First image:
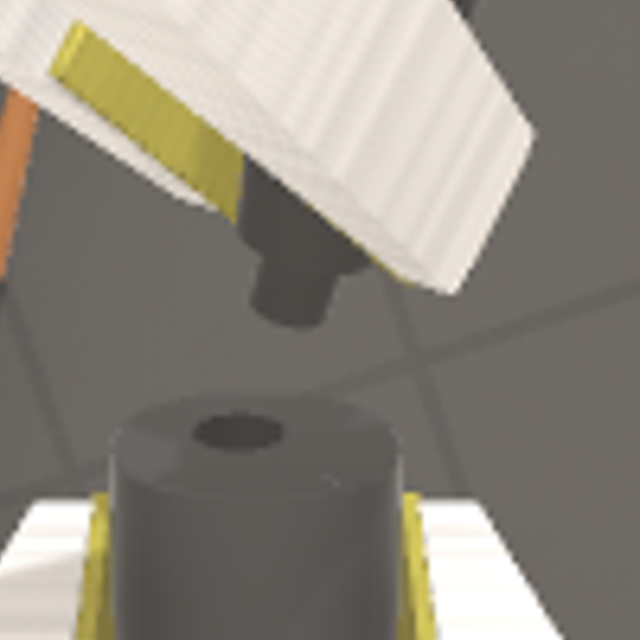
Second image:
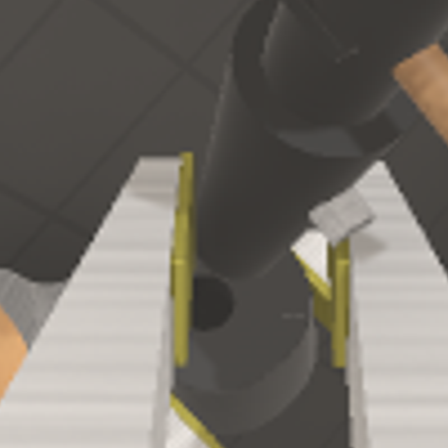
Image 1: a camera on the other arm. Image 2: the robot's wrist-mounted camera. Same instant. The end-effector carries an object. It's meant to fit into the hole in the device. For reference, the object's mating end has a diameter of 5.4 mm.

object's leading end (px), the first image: (288,307)
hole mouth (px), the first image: (239,432)
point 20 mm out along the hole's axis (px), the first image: (238,130)
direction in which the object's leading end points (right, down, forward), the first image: [-0.22, 0.80, 0.55]
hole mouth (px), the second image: (205,302)
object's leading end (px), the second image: (226,256)
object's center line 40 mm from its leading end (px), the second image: (331,63)
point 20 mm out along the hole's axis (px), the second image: (188,229)
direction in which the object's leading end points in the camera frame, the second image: [-0.23, 0.44, 0.87]
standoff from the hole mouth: 0.88 cm
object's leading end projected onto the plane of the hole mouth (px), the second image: (231,287)
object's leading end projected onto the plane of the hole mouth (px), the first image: (287,436)

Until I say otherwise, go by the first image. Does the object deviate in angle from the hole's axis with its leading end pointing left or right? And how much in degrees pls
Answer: left, 13°

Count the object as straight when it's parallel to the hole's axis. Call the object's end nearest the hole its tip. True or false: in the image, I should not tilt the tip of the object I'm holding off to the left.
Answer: True

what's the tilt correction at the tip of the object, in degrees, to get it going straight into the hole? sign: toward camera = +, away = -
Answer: +10°

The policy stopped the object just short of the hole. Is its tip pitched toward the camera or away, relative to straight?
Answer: Its tip is pitched away from the camera.

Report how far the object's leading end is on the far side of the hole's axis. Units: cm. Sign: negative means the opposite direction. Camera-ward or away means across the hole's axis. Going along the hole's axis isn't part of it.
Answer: -0.07

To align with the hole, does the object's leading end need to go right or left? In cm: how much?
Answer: left, 0.31 cm

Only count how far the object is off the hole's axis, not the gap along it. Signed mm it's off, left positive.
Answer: -3.1 mm

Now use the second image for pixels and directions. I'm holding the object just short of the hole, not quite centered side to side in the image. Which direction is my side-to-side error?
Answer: Rightward.

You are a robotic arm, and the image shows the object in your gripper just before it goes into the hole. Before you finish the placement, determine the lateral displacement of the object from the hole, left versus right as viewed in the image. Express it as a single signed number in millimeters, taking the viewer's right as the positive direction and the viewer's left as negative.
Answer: +3.0 mm
